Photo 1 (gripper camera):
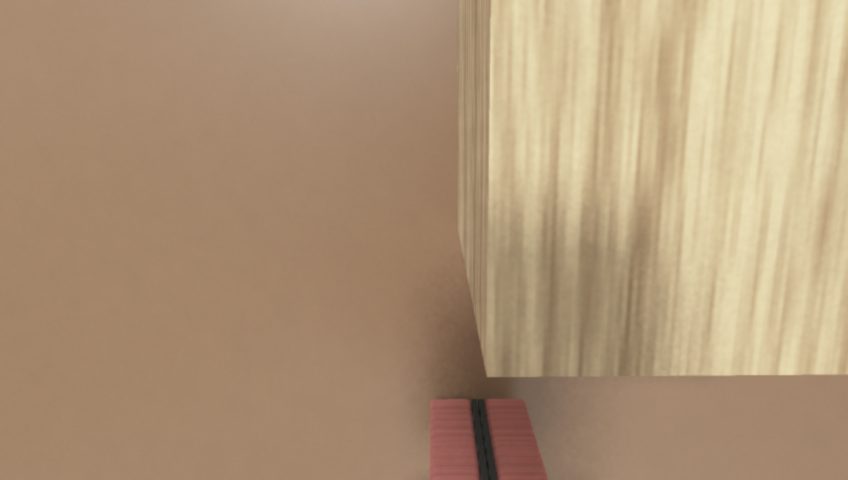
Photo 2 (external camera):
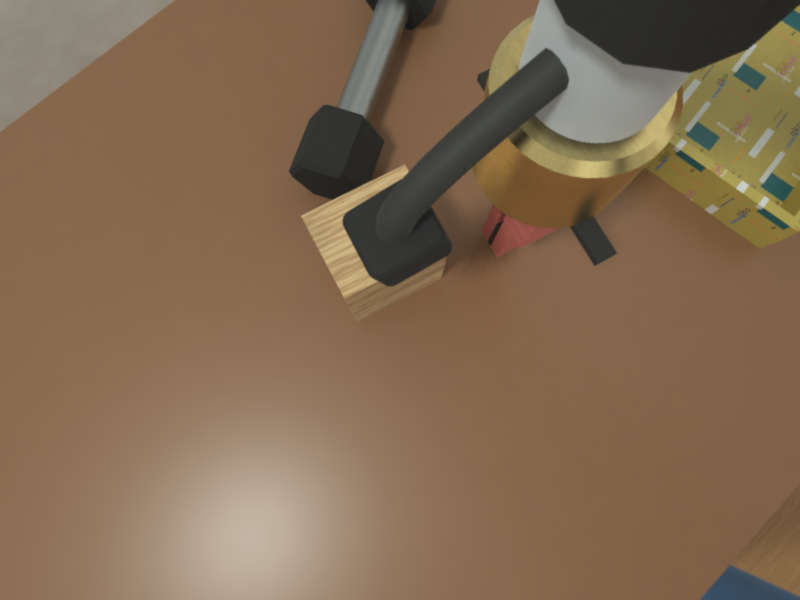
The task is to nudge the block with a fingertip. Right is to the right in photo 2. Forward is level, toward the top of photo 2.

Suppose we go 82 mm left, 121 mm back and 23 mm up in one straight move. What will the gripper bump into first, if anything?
The block
